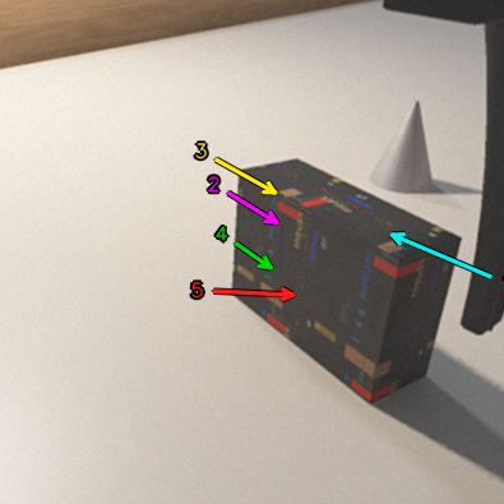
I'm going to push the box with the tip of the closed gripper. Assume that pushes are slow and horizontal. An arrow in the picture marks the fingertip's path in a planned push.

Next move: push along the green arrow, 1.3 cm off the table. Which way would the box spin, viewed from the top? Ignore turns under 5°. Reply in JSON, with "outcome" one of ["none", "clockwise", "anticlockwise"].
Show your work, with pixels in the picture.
The push goes from (236, 243) to (270, 267).
In the picture, it goes mostly right.
The center of mass is at (329, 269). Projected to the push's height, it's at (324, 306).
The push's line passes through the center of mass.
Pushing right, through the center of mass, slides it with almost no turn.
Answer: {"outcome": "none"}
